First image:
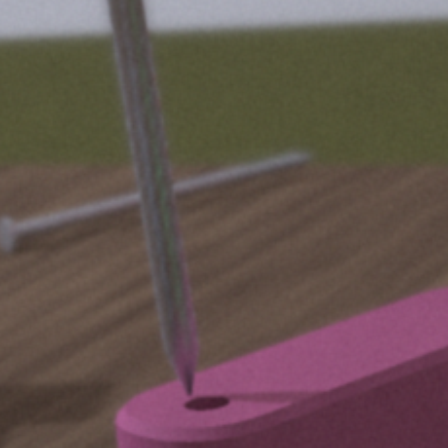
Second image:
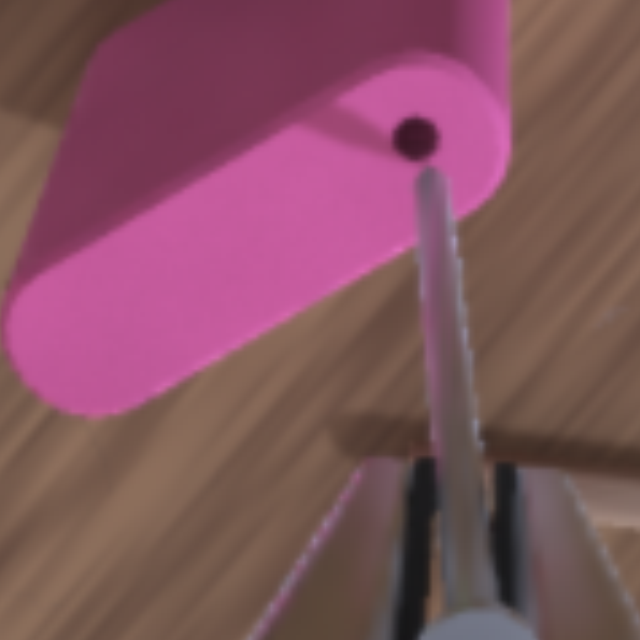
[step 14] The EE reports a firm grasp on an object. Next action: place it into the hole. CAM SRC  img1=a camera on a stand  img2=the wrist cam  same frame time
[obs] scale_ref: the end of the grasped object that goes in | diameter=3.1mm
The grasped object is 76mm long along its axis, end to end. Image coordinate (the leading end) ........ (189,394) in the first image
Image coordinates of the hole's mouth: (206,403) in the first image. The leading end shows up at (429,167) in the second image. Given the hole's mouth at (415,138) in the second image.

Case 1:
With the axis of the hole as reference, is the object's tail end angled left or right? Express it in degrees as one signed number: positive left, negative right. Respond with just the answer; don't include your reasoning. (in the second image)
-3
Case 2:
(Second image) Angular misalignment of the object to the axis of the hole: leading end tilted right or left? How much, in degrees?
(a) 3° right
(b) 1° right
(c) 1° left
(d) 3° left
d
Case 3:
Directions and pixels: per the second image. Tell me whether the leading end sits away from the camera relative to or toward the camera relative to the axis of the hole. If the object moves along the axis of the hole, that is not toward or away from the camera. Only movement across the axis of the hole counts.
away
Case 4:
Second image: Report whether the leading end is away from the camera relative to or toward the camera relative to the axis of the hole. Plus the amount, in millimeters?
away, 2 mm
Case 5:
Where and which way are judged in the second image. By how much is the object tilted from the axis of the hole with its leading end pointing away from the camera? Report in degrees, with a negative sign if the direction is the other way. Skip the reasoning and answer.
7
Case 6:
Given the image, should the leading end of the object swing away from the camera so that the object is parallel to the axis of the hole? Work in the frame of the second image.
no
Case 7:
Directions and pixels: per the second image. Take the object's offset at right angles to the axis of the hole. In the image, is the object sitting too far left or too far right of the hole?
Right
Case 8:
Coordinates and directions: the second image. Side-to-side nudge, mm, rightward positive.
-1 mm
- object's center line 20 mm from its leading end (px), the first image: (154,182)
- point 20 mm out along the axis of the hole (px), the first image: (181,178)
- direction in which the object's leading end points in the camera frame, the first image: [0.21, 0.91, 0.37]
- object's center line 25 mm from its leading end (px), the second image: (440,287)
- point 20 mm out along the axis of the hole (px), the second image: (408,261)
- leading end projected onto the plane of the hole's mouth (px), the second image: (429,166)
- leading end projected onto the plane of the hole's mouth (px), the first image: (189,396)
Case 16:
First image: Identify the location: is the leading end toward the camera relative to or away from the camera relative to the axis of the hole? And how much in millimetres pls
away, 2 mm
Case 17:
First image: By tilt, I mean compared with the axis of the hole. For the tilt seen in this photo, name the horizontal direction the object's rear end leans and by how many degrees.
Left, 2°
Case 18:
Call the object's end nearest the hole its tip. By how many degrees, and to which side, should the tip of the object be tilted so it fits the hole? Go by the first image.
2° to the left
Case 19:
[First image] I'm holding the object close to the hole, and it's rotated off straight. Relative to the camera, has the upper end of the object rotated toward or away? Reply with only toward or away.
toward
